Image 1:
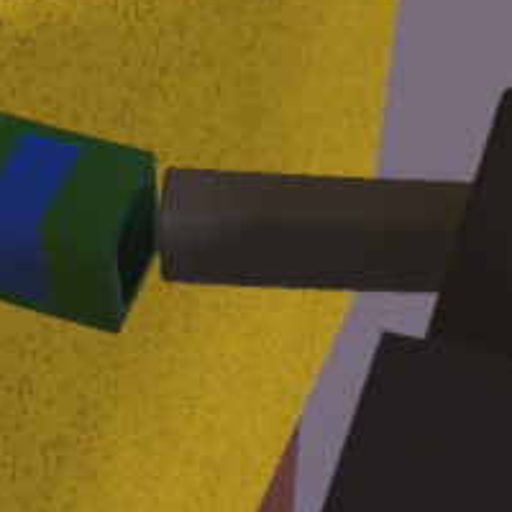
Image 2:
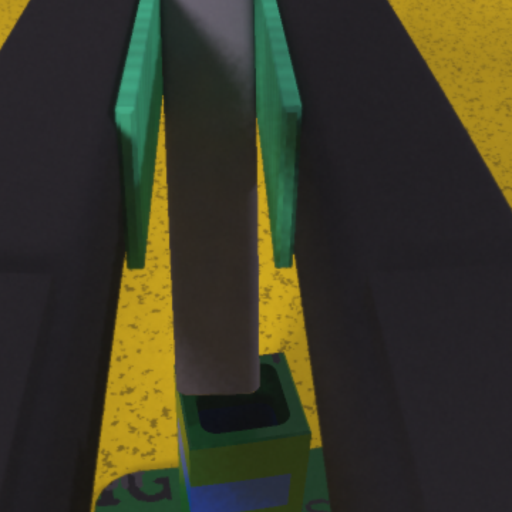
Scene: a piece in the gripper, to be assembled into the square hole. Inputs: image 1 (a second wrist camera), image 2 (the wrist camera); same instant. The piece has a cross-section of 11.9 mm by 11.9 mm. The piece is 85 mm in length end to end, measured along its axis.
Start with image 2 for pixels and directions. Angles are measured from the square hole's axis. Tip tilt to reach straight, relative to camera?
16° away from the camera.

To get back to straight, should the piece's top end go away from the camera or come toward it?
Toward

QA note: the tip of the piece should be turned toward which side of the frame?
Left

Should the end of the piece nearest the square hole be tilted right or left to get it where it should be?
left

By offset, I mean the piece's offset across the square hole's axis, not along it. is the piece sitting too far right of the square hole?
no

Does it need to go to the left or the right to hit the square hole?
right

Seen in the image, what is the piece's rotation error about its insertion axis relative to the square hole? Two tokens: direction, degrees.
clockwise 9

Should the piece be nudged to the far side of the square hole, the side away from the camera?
No
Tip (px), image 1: (162, 224)
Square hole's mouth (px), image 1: (136, 244)
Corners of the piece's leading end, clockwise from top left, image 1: (164, 168), (166, 231), (160, 280), (158, 215)
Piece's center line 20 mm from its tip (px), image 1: (310, 232)
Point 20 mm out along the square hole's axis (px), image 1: (278, 279)
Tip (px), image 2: (217, 376)
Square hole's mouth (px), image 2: (239, 397)
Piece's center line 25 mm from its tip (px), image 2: (213, 221)
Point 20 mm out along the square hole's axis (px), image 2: (242, 299)
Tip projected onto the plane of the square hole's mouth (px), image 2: (217, 390)
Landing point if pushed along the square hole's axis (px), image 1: (140, 218)
